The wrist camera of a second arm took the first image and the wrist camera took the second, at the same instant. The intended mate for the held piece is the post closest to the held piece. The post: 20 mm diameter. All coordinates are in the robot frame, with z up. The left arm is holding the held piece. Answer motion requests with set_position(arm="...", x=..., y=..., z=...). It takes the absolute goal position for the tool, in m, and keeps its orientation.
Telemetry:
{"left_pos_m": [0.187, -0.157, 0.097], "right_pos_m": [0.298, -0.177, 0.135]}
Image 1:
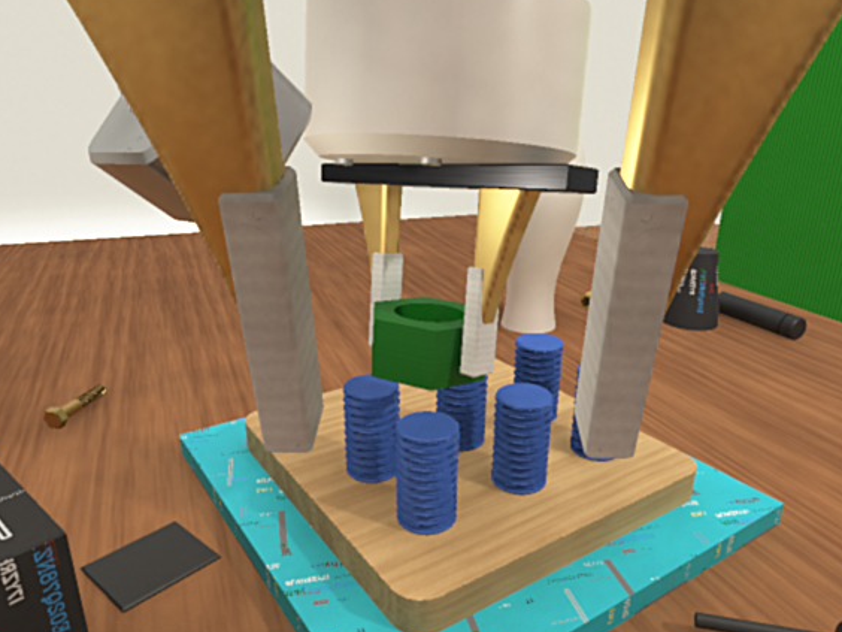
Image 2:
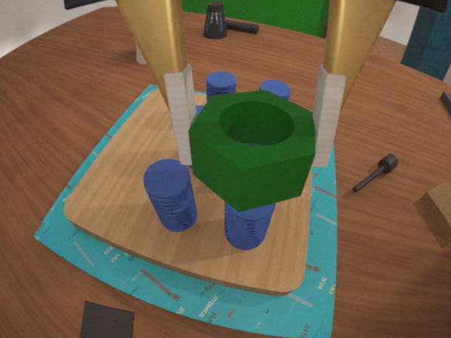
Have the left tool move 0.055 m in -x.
set_position(arm="left", x=0.132, y=-0.157, z=0.097)
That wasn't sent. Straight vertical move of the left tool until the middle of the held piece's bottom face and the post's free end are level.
set_position(arm="left", x=0.187, y=-0.157, z=0.079)
